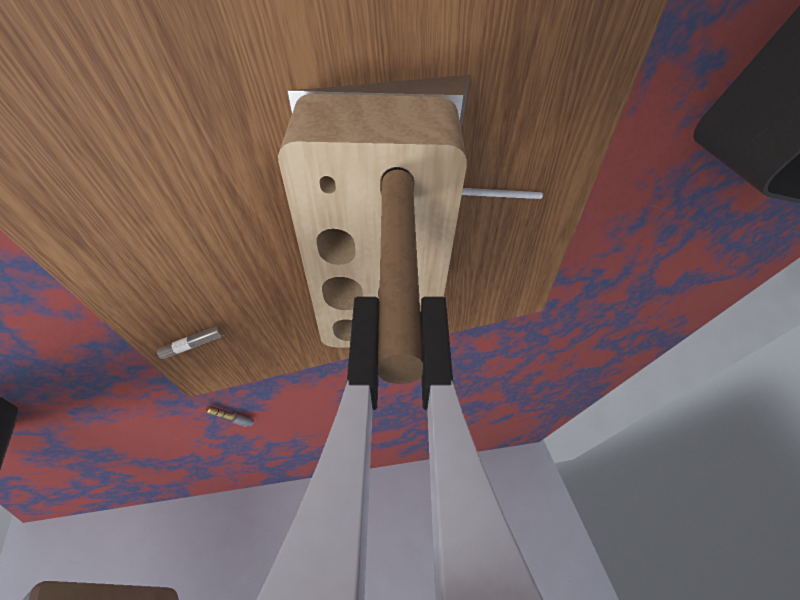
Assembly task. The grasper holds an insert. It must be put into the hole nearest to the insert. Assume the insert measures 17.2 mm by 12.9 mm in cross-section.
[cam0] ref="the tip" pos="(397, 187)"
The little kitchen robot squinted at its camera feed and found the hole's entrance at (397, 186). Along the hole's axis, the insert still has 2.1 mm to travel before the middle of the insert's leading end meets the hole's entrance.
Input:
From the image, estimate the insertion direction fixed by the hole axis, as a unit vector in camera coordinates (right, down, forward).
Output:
[0.00, -0.79, 0.62]

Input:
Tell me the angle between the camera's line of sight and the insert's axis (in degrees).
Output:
36

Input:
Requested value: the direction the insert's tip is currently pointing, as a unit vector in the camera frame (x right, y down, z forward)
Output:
[-0.01, -0.78, 0.63]

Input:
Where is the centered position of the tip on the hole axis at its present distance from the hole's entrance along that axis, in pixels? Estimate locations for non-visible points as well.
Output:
(397, 189)

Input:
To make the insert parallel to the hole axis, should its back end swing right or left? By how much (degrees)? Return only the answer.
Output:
1° left

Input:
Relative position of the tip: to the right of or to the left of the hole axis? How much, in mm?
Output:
0.2 mm right

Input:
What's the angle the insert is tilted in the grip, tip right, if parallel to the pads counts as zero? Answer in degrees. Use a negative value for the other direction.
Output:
-1

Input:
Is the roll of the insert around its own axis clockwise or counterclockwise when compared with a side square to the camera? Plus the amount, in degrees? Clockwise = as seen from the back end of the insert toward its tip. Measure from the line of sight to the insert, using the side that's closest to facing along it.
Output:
1° clockwise

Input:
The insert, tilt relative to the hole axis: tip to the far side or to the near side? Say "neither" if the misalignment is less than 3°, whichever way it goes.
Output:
neither

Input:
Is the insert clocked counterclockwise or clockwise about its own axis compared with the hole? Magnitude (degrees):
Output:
1° counterclockwise

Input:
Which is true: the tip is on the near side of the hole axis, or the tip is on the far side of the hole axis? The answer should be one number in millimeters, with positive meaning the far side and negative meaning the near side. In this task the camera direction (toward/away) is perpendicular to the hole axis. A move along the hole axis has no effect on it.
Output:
-0.8
